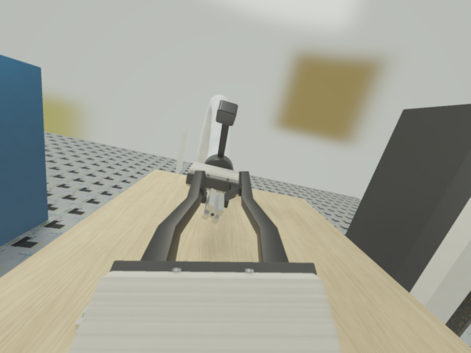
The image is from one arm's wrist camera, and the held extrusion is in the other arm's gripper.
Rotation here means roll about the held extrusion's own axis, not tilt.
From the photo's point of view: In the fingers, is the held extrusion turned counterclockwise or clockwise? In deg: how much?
clockwise, 15°
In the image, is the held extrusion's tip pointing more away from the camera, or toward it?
toward
